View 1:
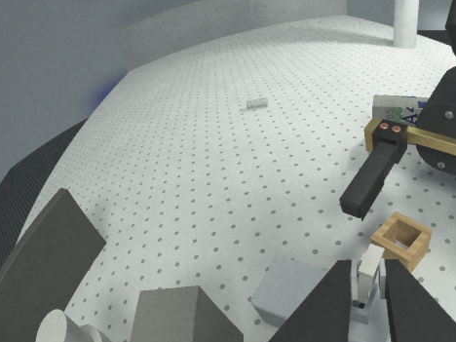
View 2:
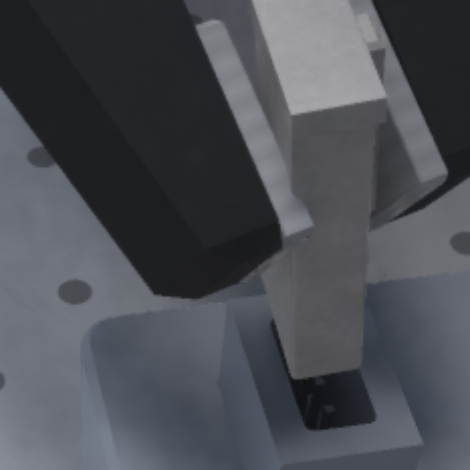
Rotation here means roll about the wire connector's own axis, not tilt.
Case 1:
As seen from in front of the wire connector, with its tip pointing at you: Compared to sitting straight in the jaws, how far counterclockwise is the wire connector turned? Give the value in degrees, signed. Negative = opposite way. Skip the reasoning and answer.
20.5
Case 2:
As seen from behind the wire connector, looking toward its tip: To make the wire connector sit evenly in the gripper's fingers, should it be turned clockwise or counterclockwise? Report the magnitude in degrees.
Counterclockwise, 20.5 degrees
